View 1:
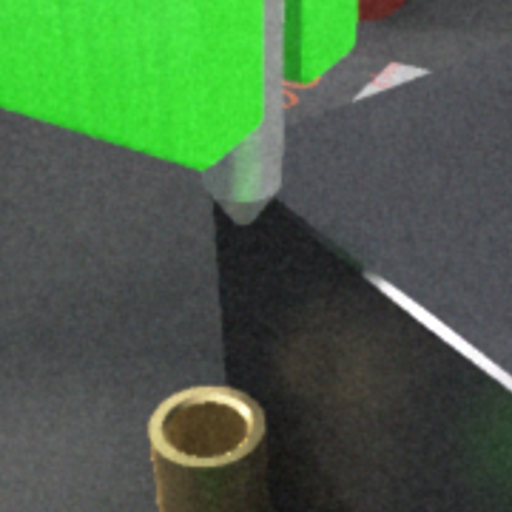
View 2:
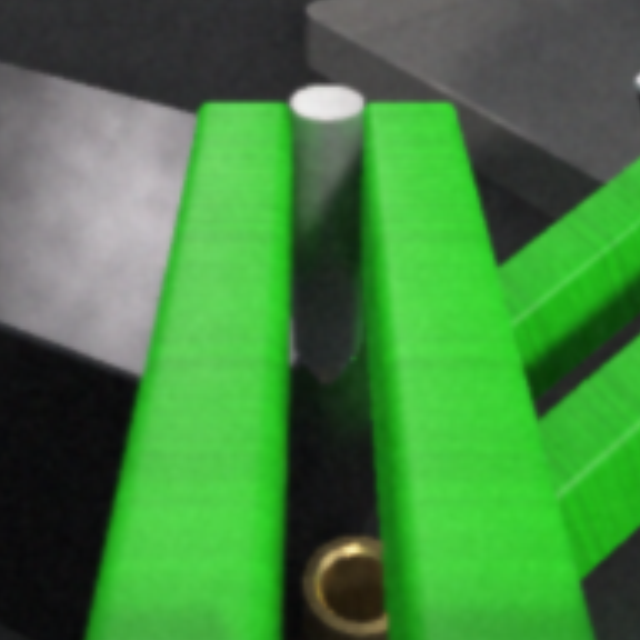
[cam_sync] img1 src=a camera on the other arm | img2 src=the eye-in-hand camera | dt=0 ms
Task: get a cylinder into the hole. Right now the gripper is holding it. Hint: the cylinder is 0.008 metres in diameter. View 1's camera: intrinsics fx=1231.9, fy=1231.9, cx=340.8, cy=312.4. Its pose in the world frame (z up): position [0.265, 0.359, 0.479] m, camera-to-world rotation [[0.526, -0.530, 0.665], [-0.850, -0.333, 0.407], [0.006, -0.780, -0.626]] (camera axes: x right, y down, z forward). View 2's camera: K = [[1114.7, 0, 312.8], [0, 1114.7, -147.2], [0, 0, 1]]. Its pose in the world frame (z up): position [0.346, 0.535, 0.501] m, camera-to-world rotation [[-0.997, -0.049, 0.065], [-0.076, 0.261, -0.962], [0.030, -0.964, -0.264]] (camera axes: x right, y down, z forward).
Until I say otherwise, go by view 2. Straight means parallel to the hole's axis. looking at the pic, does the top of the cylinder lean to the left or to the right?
left

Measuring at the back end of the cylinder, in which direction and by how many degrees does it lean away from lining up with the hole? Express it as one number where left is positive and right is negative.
+2°

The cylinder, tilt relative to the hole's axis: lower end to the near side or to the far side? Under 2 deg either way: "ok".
ok

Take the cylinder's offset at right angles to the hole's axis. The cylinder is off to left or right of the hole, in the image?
Left

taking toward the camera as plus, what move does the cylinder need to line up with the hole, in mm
+3.0 mm

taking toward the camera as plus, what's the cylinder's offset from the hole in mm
-3.0 mm
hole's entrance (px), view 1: [207, 425]
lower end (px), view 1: [242, 220]
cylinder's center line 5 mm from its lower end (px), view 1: [242, 178]
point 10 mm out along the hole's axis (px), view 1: [201, 359]
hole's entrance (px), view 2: [358, 583]
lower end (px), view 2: [326, 378]
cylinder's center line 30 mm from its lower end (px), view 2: [327, 149]
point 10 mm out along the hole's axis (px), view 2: [361, 517]
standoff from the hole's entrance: 26.9 mm
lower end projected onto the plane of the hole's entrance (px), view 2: [319, 558]
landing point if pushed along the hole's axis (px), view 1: [253, 409]

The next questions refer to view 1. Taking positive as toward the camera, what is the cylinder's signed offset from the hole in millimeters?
-2.1 mm
